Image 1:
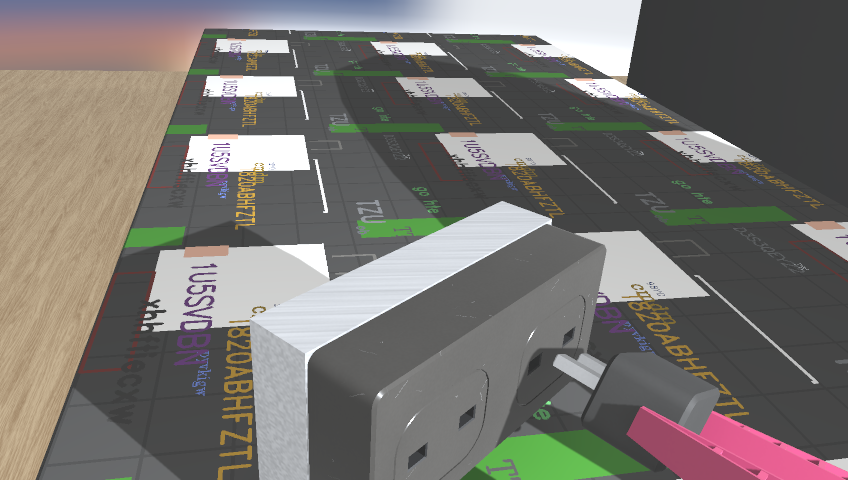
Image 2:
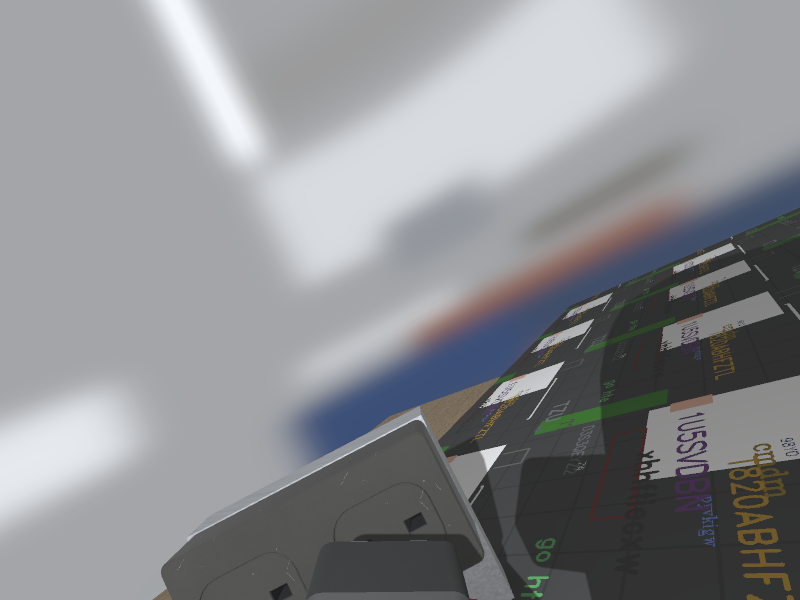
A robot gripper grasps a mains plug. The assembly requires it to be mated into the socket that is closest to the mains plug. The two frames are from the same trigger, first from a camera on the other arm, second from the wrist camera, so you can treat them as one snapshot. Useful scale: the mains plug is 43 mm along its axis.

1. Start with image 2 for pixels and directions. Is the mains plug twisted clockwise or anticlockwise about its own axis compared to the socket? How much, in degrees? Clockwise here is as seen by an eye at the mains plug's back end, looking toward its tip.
Clockwise, 27°
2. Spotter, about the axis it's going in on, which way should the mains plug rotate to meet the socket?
Counterclockwise
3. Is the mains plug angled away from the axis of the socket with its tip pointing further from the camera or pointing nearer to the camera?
Nearer
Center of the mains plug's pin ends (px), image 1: [569, 358]
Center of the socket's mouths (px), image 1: [552, 350]
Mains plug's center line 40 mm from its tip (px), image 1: [683, 424]
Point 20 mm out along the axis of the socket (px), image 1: [606, 375]
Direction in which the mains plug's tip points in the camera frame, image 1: [-0.75, -0.41, 0.52]
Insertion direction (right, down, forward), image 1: [-0.76, -0.33, 0.56]
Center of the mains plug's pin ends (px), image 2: [388, 545]
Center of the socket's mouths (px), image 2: [390, 536]
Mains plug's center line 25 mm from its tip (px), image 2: [388, 593]
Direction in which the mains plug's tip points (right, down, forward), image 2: [-0.02, -0.01, 1.00]
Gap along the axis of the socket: 6.7 mm
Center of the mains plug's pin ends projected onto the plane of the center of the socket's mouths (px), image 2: [389, 536]
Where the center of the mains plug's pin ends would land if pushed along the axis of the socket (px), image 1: [552, 350]
